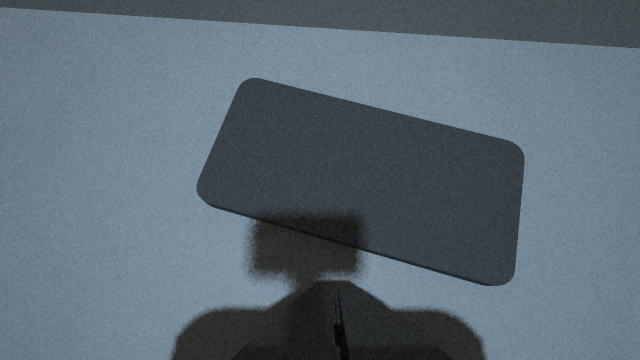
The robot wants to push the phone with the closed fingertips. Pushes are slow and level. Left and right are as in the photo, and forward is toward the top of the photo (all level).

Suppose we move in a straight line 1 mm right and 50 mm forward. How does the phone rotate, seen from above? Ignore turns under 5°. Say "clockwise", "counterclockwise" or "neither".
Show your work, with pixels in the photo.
The push goes from (333, 292) to (332, 190).
In the photo, it goes mostly up.
The center of mass is at (362, 173).
The push's line passes left of the center of mass.
Pushing up, left of the center of mass, turns it clockwise.
Answer: clockwise
